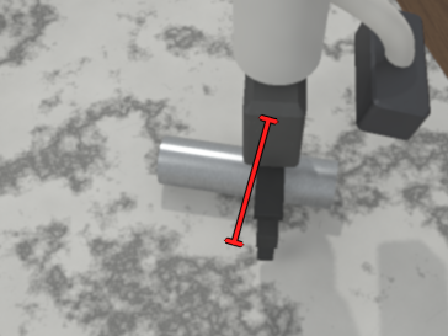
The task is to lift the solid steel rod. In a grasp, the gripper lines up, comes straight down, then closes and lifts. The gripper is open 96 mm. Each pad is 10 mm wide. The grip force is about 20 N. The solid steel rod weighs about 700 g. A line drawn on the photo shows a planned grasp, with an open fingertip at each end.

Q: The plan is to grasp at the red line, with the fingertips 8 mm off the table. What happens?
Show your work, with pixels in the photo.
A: Open fingertips: (234, 242) and (268, 119)
Way in: clear.
The fingers overlap it by 24 mm from their tips.
Width at the pads: 32 mm
Once gripped, the pads press on it head-on.
Weight: about 700 g
Center of mass: (248, 172), 2 mm horizontally from the middle of where it's gripped
The pads can hold that.
Answer: It's held firmly, and lifts cleanly.
